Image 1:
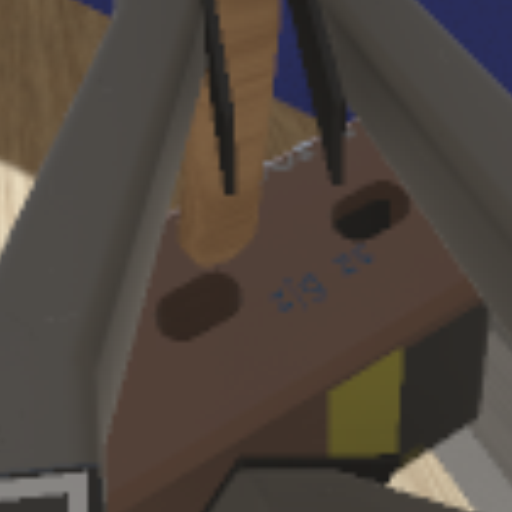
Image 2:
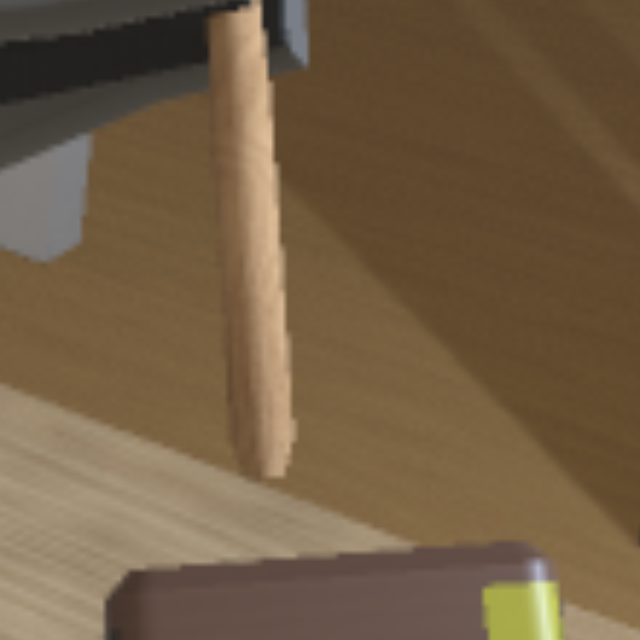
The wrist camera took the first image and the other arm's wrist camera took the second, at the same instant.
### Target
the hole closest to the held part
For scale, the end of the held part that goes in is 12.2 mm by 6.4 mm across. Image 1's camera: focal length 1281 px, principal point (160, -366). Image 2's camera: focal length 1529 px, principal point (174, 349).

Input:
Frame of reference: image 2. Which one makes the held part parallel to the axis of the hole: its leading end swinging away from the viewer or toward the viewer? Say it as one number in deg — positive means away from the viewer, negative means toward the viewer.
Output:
-7.0
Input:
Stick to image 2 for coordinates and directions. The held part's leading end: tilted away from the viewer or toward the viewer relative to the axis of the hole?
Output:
Away
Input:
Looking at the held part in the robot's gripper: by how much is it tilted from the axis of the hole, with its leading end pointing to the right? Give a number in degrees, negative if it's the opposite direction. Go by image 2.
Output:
-1.4
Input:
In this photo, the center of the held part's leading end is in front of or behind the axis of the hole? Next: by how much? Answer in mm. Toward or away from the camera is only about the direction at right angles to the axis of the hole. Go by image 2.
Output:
In front, 2.9 mm
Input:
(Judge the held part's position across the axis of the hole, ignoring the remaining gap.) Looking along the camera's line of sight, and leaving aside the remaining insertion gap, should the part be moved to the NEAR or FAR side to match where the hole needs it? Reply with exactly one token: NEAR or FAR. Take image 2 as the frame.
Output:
FAR
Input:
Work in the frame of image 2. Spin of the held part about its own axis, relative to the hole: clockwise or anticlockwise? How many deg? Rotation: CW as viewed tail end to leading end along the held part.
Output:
Clockwise, 3.4°
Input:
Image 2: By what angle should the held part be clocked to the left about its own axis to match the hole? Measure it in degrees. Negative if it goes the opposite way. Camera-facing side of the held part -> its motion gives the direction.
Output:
-3.4
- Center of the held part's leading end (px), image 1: (215, 251)
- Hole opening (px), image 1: (198, 305)
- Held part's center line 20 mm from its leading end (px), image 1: (225, 150)
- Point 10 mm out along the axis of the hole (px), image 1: (196, 262)
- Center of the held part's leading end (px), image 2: (264, 478)
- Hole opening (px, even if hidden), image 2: (280, 587)
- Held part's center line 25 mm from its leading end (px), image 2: (248, 247)
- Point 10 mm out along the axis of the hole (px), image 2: (272, 495)
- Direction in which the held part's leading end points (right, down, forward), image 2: [0.06, 0.99, -0.09]
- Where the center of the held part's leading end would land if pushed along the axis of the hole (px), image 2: (274, 586)
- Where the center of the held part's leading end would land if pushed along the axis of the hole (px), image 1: (217, 302)
